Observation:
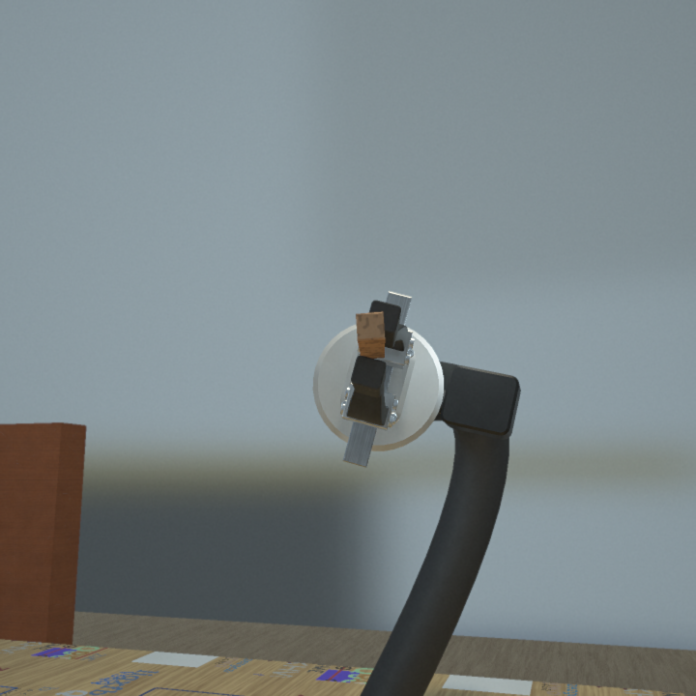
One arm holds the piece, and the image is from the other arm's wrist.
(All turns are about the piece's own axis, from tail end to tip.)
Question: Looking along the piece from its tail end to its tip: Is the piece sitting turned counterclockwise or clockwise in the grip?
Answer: clockwise

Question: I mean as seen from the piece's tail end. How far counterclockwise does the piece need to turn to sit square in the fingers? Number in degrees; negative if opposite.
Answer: 19

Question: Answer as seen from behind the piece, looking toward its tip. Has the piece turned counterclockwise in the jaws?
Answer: no

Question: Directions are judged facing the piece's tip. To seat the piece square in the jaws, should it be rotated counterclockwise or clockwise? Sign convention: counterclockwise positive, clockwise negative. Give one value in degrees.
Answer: -19
